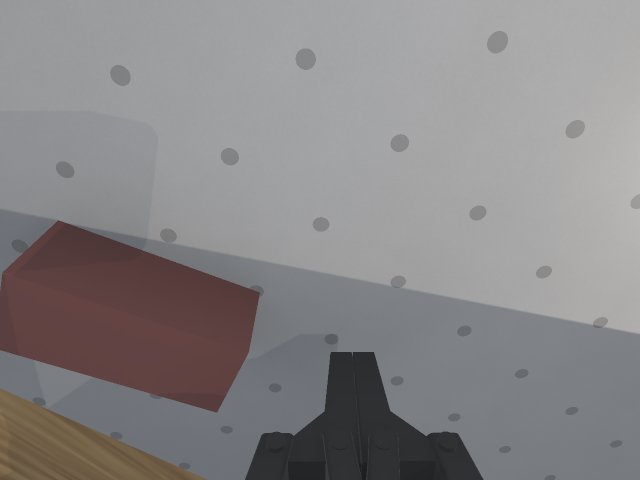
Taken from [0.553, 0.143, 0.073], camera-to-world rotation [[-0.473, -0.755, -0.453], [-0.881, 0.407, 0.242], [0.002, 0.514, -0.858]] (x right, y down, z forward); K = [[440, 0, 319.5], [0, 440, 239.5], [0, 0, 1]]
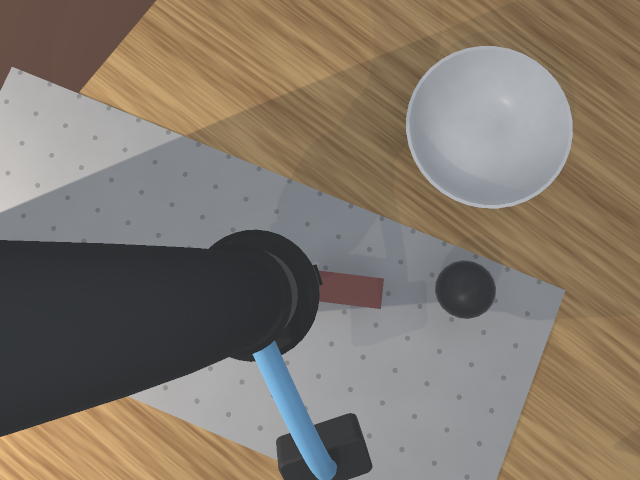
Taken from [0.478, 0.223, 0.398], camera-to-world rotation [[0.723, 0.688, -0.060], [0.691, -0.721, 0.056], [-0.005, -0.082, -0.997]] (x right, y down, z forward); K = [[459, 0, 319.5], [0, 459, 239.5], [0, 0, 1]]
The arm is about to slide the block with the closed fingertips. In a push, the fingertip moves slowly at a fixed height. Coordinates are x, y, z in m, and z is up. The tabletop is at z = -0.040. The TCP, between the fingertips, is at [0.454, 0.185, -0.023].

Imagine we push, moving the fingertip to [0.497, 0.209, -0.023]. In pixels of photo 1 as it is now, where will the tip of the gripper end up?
[208, 309]

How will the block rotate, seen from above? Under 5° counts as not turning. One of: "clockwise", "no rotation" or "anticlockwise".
anticlockwise
